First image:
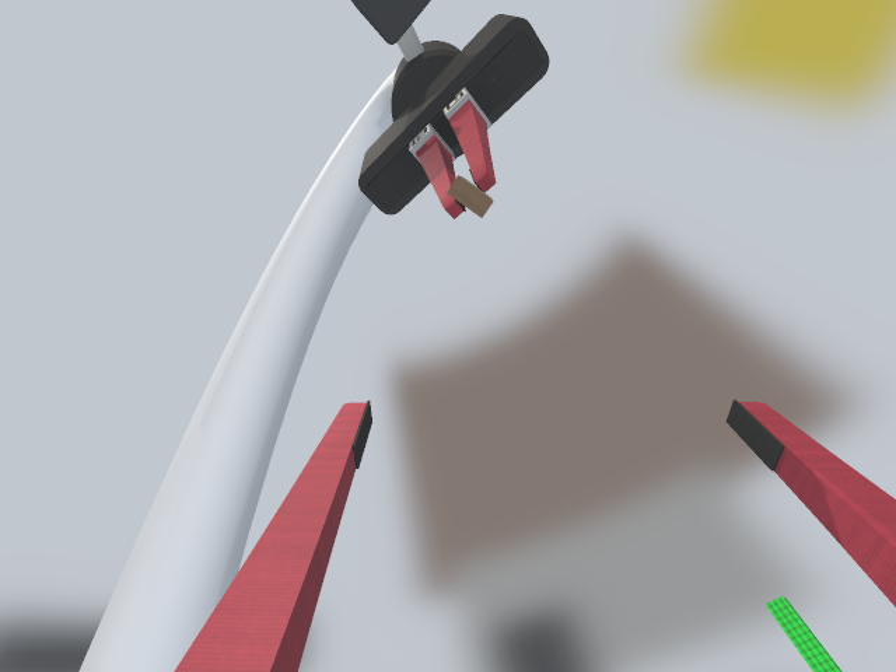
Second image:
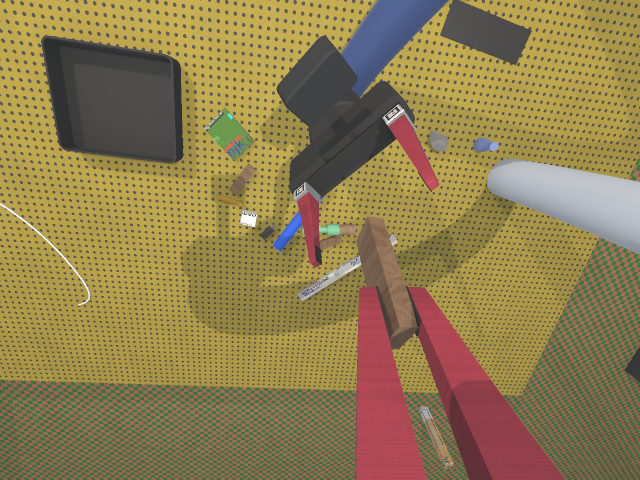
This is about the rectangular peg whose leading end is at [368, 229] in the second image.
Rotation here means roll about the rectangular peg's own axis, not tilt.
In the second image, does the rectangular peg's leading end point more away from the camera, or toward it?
away

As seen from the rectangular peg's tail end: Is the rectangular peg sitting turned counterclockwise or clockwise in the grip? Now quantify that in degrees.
15.6° clockwise
